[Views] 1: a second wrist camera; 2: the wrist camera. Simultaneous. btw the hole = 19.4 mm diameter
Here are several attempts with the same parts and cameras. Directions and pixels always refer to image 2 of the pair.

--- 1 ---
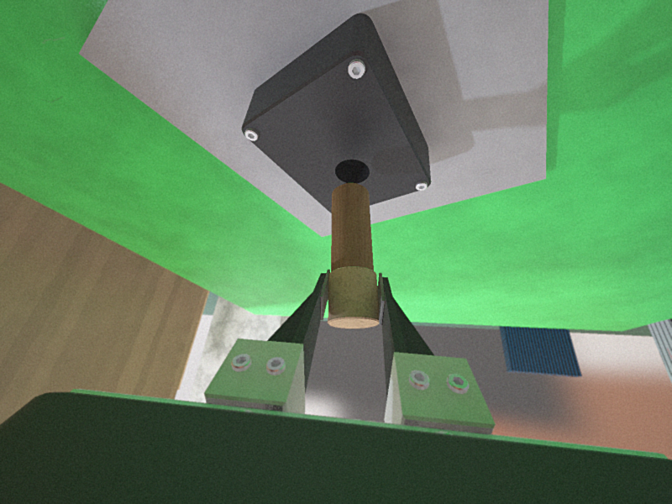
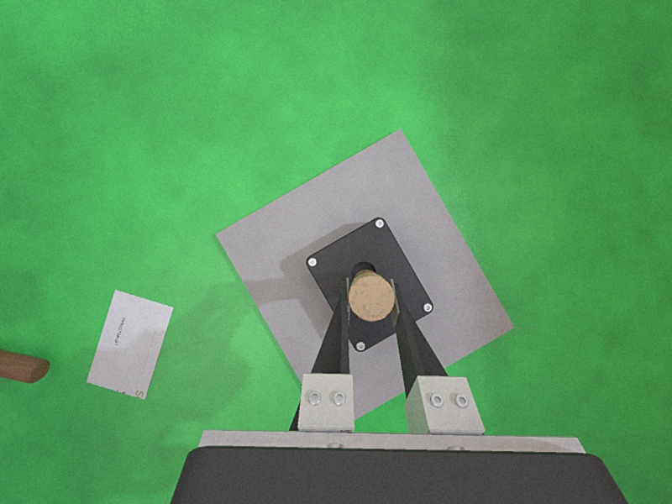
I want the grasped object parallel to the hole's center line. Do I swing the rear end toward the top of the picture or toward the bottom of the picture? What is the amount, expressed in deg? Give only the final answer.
0°

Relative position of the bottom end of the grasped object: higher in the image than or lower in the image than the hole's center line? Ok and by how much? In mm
lower, 4.9 mm
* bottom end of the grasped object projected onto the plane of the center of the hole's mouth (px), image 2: (363, 280)
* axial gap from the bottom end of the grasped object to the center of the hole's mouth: 18.0 mm

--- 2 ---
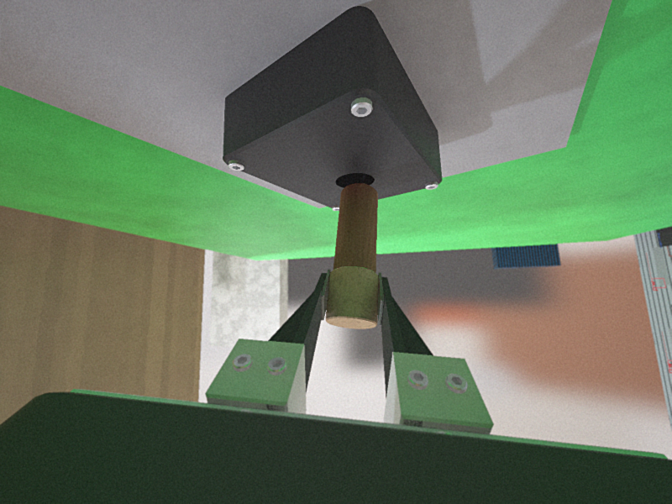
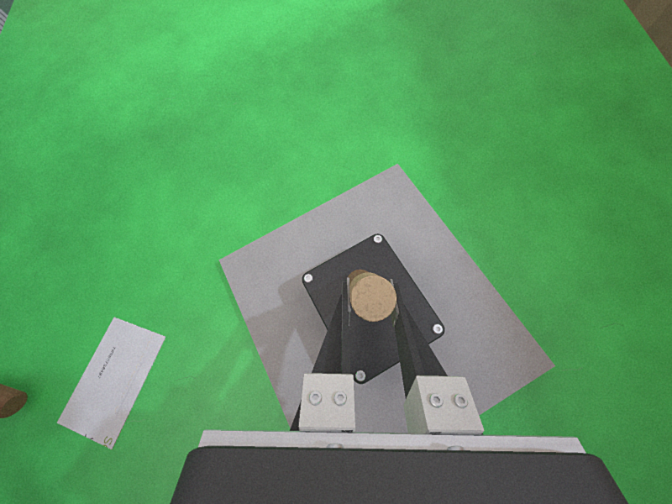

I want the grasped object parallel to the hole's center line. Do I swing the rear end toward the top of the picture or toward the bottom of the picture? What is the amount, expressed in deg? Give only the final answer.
up, 18°

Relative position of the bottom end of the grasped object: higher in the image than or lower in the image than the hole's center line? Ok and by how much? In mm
higher, 5.1 mm
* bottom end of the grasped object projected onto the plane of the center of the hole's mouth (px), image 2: (359, 283)
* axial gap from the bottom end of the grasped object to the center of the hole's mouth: 4.0 mm

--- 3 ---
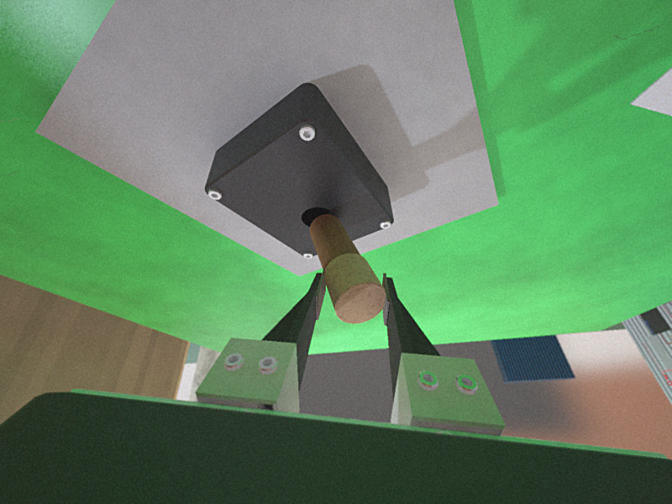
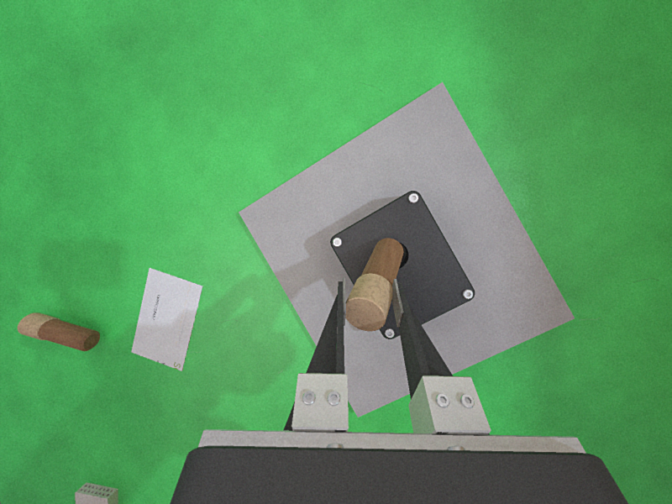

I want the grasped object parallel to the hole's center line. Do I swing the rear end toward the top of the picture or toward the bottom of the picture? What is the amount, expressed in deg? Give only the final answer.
up, 24°

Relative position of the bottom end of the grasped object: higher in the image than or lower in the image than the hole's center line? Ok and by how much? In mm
higher, 4.5 mm
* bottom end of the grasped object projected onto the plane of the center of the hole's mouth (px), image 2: (389, 248)
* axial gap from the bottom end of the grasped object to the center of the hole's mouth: 3.7 mm

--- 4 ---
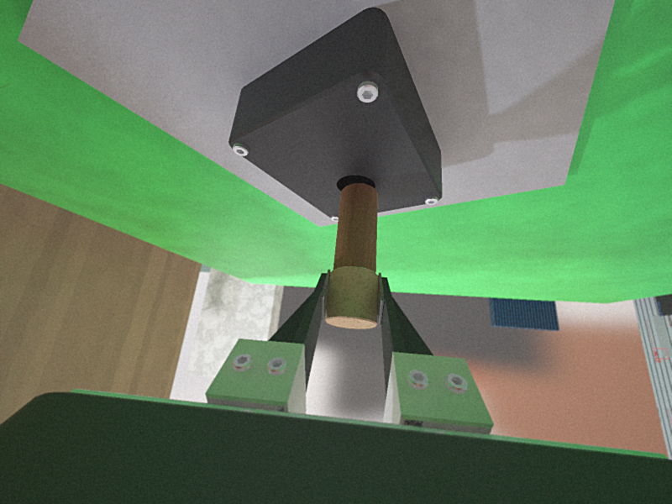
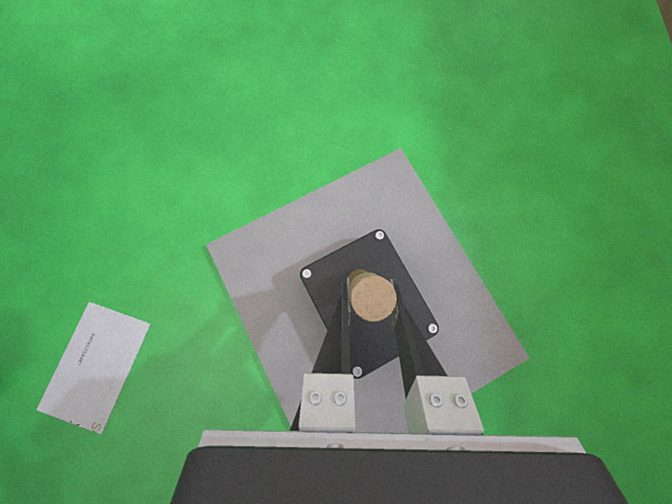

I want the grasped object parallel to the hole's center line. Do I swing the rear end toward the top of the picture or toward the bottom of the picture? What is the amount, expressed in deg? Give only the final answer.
up, 9°

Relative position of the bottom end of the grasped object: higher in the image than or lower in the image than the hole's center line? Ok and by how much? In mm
higher, 4.2 mm
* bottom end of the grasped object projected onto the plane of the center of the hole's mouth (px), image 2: (359, 282)
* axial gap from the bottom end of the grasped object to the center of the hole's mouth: 1.3 mm

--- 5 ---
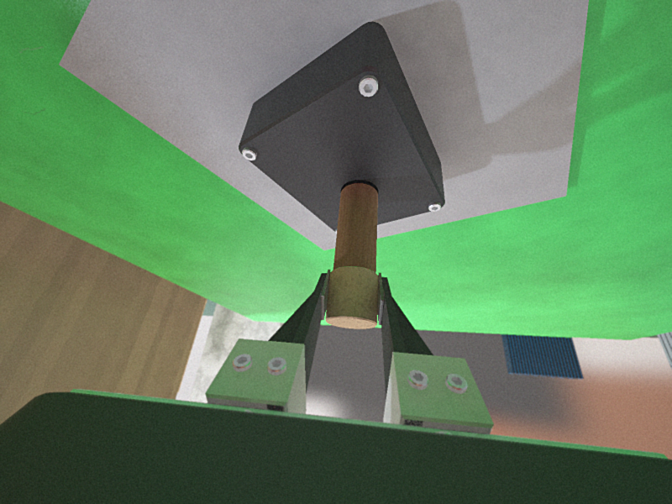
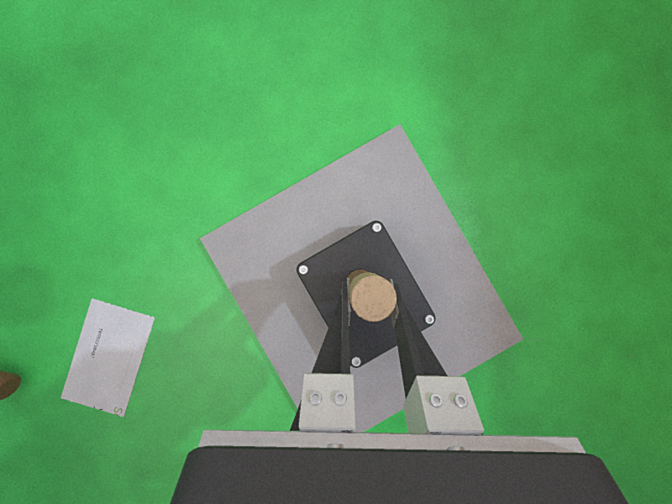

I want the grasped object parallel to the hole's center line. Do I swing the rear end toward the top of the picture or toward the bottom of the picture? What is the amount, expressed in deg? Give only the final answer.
0°

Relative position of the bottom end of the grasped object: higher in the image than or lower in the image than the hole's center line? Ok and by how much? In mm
0.0 mm
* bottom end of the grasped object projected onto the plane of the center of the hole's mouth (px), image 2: (359, 282)
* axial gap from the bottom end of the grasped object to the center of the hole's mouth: 0.2 mm
